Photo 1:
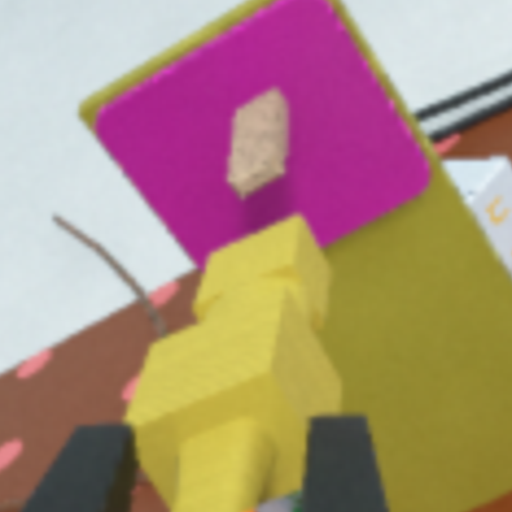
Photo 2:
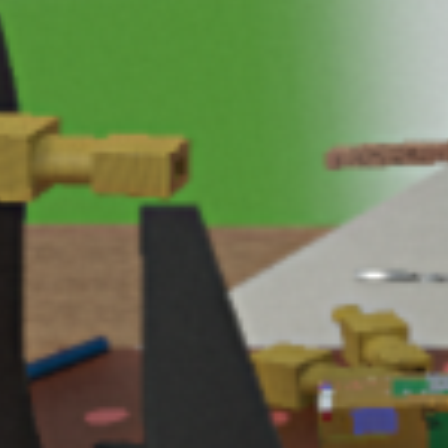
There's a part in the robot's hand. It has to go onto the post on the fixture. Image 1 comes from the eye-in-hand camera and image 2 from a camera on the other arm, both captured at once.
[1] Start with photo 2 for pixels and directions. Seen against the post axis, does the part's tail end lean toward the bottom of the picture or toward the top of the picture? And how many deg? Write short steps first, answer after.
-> Leading end at (180, 168)
30 mm back along its center line: (42, 158)
If it were straight, that would be at (43, 174)
The difference has a component of 15.9 px toward the top of the picture
At about 4.81 px/mm, that's 15.9 / 4.81 = 3.3 mm
Its tail end leans asin(3.3 / 30) = 6° that way, so its leading end points toward the bottom of the picture
Answer: up, 6°
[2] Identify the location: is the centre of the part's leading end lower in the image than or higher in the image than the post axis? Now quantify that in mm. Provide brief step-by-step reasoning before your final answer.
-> Leading end at (180, 168), post at (327, 157)
Gap along the axis ≈ 29.6 mm
Pushed straight on, it lands at (323, 161)
Its miss has a component of 3.2 px toward the bottom of the picture
Scale that way ≈ 5.08 px/mm
Offset = 3.2 / 5.08 = 0.6 mm
Answer: lower, 0.6 mm
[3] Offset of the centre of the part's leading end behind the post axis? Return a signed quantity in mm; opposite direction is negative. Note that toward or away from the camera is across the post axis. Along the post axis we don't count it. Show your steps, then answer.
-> Photo 2: leading end at (180, 168), post at (327, 157)
Photo 1: leading end at (270, 263), post at (256, 179)
Let g be the gap along the axis, d the offset away from photo 2's camera, and s the offset downward in photo 2
s ≈ 0.6 mm
In photo 2 it looks 29.6 mm out along the axis: 0.98 g - 0.2 d = 29.6
In photo 1 it looks 10.8 mm out along the axis: 0.43 g + 0.66 d + 0.62 s = 10.8
Solving: g = 29.5 mm, d = -3.4 mm
Answer: -3.4
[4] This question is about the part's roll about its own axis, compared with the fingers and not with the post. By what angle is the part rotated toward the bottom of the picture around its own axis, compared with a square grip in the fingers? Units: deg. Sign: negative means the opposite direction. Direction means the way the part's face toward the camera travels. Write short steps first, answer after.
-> Across its leading end, its midline runs from (179, 145) to (180, 190)
Square in the fingers, that would run from (177, 149) to (183, 186)
So it's rolled about 23° toward the top of the picture
Answer: -23
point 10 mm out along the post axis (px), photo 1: (254, 209)
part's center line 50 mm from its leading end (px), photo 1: (227, 454)
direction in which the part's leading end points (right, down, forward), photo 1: [0.00, -0.53, 0.85]
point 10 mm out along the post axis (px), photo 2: (278, 160)
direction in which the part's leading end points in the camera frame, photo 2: [0.95, 0.08, -0.29]
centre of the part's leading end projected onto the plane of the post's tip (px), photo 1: (275, 169)
